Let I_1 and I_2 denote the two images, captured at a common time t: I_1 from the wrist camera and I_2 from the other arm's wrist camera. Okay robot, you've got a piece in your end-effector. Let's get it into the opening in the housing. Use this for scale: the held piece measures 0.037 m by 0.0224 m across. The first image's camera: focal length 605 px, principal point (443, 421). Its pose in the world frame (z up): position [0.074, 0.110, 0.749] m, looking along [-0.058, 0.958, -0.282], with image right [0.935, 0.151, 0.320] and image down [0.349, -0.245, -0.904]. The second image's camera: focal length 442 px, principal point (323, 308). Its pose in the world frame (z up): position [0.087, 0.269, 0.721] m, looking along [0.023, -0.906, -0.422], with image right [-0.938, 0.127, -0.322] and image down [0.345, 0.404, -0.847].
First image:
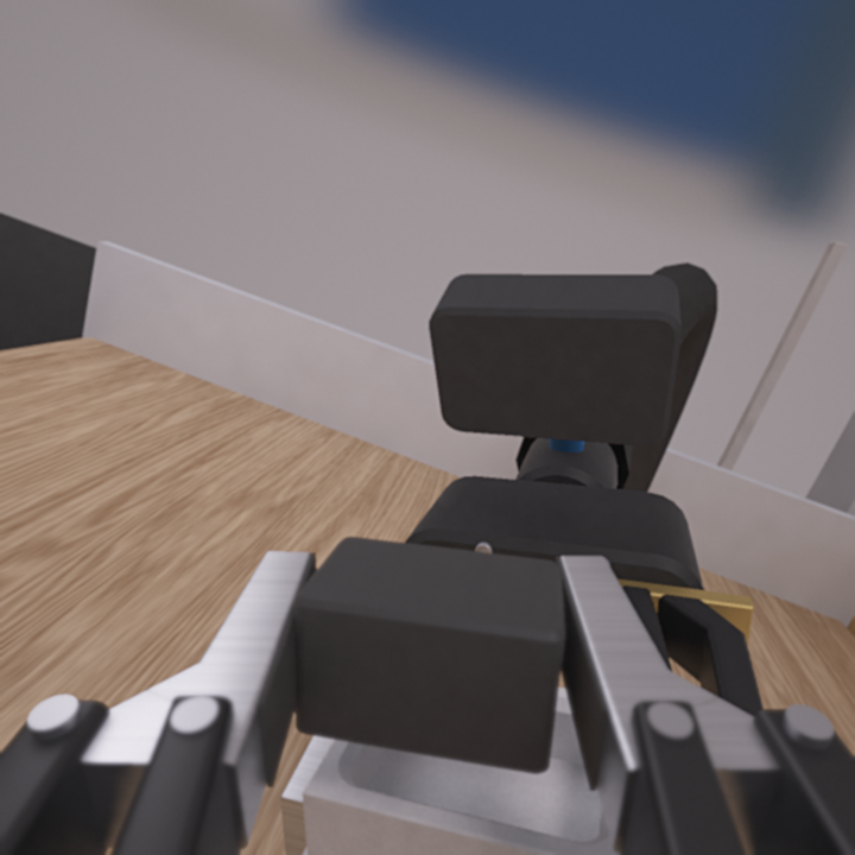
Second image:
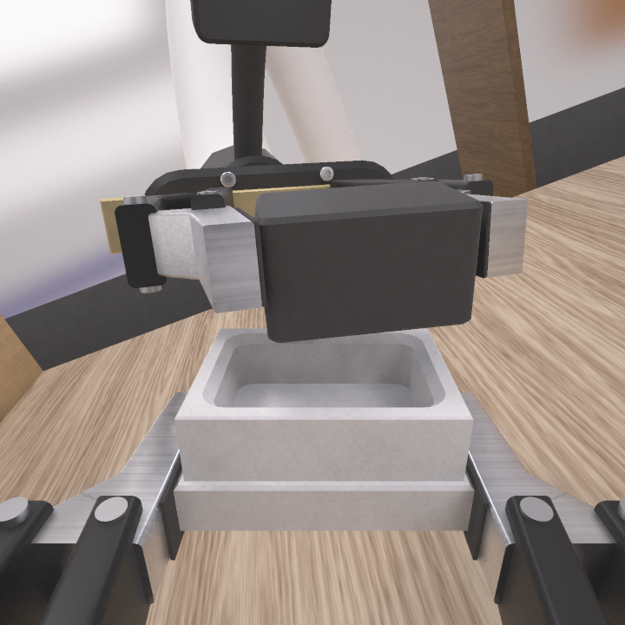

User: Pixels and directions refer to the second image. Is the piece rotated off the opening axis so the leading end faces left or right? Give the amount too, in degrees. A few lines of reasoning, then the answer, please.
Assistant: Leading end at (361, 308)
20 mm back along its center line: (359, 208)
If it were straight, that would be at (364, 207)
The difference has a component of 5.4 px left
At about 5.57 px/mm, that's 5.4 / 5.57 = 1.0 mm
Its back end leans asin(1.0 / 20) = 3° that way, so its leading end points right
=> right, 3°

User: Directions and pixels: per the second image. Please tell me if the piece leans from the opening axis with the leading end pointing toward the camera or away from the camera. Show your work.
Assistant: If it were straight, the piece would be seen about 67° from end-on
It's seen about 64° from end-on
Its back end leans 67 - 64 = 3° toward the camera, so its leading end points away from the camera
=> away

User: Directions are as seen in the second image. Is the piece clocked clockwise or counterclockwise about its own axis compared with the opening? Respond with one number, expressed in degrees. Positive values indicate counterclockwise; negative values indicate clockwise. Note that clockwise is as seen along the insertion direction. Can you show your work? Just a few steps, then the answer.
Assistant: Across its leading end, its midline runs from (272, 317) to (447, 300)
Matched to the opening, that would run from (272, 312) to (450, 304)
So it's rolled about 7° counterclockwise
=> +7

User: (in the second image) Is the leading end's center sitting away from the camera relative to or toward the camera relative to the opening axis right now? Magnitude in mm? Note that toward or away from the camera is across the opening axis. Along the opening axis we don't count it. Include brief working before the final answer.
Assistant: The second image: leading end at (361, 308), opening at (323, 364)
The first image: leading end at (430, 704), opening at (482, 741)
Let g be the gap along the axis, d the offset away from the second image's camera, and s the offset to the right in the second image
s ≈ 7.2 mm
In the second image it looks 11.0 mm out along the axis: 0.86 g + 0.5 d - 0.02 s = 11.0
In the first image it looks 4.8 mm out along the axis: 0.73 g - 0.66 d + 0.17 s = 4.8
Solving: g = 9.8 mm, d = 5.4 mm
=> away, 5.4 mm

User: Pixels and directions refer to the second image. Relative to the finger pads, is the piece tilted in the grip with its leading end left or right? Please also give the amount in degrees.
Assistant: right, 2°

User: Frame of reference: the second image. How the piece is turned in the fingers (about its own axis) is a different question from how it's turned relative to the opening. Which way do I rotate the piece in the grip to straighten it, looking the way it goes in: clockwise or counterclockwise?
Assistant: counterclockwise

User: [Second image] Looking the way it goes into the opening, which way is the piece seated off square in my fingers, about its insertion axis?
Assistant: Clockwise
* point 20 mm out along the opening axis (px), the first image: (484, 636)
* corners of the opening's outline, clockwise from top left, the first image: (397, 672), (606, 712), (601, 837), (342, 774)
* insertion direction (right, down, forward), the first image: [0.01, 0.96, 0.27]
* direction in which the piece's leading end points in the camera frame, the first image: [-0.05, 0.97, 0.24]
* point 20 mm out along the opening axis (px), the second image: (323, 267)
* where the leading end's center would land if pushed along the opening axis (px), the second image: (359, 352)
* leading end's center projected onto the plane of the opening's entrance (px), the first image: (431, 755)
